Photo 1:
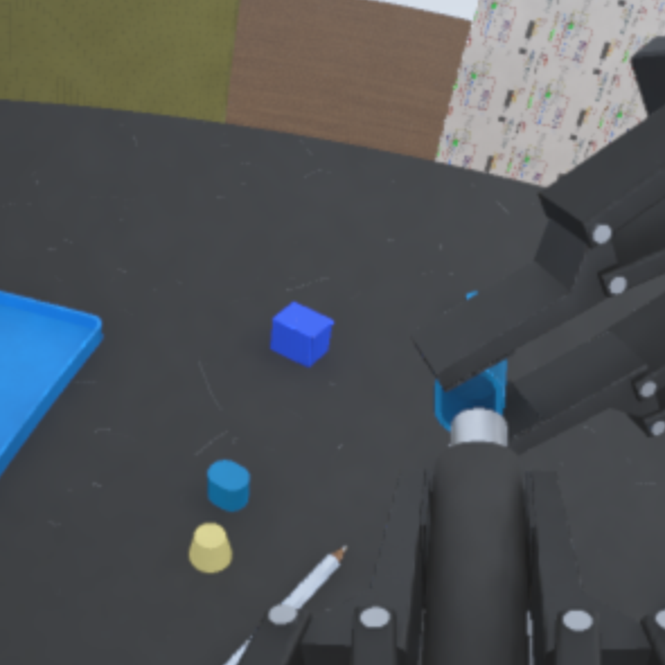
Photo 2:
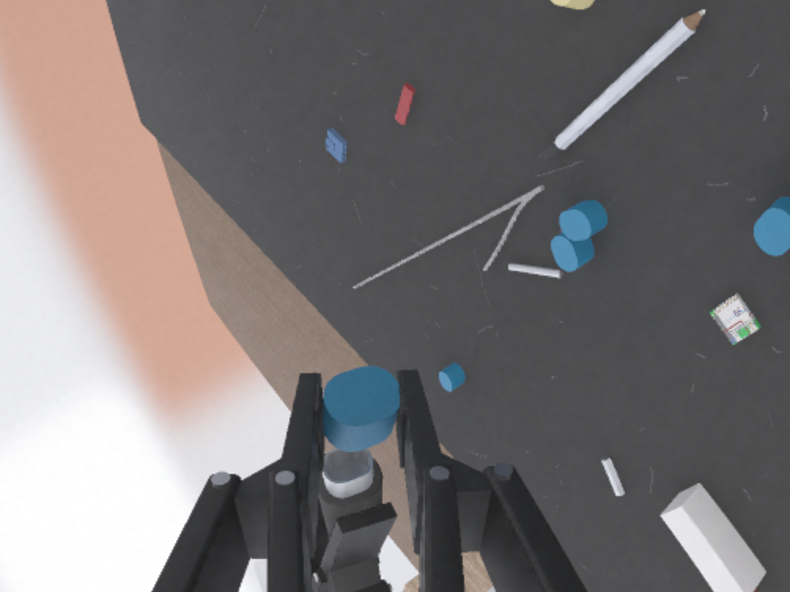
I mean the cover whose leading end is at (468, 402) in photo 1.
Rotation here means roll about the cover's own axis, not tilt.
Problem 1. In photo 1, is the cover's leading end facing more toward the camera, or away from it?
toward

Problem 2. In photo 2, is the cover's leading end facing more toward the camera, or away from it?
away

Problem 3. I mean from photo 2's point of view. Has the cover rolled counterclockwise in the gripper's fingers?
yes
